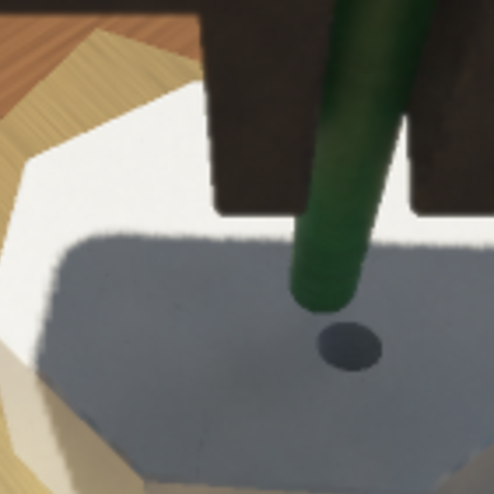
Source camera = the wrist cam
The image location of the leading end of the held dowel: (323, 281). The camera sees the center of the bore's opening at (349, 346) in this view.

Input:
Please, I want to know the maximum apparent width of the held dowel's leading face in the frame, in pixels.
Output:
69 px
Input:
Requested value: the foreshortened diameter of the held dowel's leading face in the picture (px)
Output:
64 px
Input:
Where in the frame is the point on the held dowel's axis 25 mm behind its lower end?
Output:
(341, 184)
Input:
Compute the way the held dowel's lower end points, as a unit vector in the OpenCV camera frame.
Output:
[0.00, 0.19, 0.98]
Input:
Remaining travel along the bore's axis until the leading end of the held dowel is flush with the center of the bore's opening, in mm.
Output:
10.3 mm
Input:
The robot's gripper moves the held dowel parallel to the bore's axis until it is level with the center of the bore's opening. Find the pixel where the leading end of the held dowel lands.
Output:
(313, 336)
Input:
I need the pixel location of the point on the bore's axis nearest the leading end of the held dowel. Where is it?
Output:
(361, 291)
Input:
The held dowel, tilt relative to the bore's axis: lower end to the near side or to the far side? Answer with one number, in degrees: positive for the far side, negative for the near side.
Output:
+23
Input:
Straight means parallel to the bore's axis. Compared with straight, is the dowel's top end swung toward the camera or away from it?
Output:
The top end is swung toward the camera.
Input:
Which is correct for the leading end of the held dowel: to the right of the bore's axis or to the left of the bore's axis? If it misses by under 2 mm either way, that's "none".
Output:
Left
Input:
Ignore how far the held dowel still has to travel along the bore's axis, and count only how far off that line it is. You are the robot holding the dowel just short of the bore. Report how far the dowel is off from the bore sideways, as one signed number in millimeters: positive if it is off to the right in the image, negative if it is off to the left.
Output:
-5.2 mm
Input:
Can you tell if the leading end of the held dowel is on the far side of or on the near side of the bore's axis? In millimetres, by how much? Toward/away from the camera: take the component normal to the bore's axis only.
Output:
Far side, 0.5 mm
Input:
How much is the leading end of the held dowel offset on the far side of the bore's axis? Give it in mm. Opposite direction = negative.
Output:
+0.5
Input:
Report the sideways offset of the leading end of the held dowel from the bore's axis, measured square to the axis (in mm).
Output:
5.2 mm
